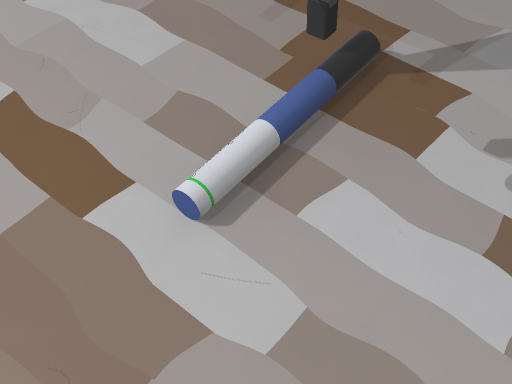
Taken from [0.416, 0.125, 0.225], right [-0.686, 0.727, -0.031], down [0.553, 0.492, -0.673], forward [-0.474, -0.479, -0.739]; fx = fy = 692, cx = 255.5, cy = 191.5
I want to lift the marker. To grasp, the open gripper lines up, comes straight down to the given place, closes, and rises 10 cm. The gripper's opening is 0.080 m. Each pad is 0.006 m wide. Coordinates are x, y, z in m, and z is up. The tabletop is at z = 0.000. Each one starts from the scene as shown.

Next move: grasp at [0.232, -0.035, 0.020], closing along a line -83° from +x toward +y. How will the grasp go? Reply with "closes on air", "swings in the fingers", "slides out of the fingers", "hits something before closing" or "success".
closes on air

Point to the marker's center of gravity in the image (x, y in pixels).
[287, 115]

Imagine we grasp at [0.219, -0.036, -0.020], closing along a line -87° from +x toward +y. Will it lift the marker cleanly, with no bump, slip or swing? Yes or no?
No

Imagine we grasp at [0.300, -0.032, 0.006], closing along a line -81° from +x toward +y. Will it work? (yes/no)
yes
